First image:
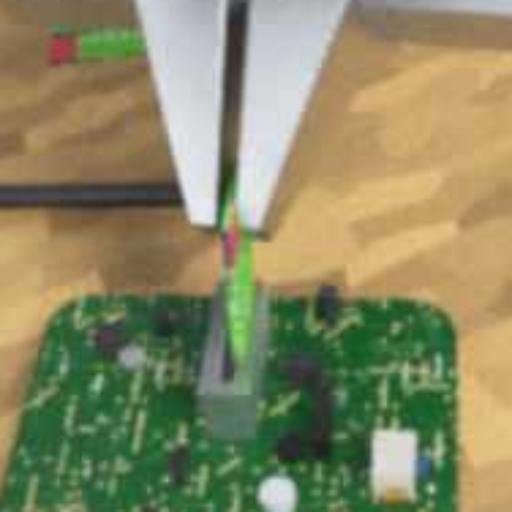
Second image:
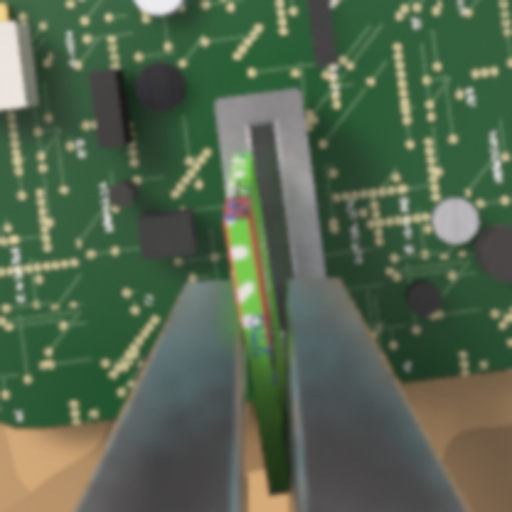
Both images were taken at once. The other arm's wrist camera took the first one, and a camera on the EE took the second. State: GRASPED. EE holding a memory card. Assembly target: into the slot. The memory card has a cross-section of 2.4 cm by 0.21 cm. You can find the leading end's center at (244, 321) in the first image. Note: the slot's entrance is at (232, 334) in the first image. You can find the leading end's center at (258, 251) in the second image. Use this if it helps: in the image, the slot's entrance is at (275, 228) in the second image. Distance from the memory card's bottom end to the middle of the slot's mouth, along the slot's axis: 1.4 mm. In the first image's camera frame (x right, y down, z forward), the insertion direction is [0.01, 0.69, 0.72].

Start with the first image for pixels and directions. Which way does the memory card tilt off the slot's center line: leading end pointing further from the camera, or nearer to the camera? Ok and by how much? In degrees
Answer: 6° nearer
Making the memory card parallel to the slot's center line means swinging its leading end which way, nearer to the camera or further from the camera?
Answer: Further
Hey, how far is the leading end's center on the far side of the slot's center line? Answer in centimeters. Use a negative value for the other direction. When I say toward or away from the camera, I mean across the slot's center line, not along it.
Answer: 0.17
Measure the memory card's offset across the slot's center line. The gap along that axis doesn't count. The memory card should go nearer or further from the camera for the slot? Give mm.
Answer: Nearer, 1.7 mm.
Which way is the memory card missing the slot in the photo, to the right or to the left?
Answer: It's missing it to the right.
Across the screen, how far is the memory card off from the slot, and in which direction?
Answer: 2.7 mm to the right
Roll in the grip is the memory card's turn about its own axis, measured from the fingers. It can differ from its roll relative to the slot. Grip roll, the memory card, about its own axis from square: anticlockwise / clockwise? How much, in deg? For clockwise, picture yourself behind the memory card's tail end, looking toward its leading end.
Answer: 7° anticlockwise
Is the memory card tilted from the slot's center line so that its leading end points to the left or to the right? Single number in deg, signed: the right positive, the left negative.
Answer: -1
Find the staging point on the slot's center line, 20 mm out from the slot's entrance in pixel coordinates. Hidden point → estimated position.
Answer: (223, 263)
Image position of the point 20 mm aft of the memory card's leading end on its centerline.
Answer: (237, 243)
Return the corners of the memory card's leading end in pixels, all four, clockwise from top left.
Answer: (245, 284), (254, 285), (243, 361), (233, 360)
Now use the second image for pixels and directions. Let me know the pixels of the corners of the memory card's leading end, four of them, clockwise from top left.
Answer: (233, 153), (251, 150), (282, 347), (265, 350)
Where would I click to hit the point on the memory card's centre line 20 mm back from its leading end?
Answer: (259, 309)
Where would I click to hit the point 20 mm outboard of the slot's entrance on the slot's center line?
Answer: (277, 258)
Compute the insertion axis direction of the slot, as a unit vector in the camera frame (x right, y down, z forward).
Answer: [0.02, 0.00, 1.00]
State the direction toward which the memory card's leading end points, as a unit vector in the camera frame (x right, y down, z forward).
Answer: [0.01, -0.11, 0.99]
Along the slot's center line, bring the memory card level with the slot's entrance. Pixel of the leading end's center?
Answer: (258, 249)
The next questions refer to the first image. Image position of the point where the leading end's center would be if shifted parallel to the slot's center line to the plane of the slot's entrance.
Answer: (245, 326)
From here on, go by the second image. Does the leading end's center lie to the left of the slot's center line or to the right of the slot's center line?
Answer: Left
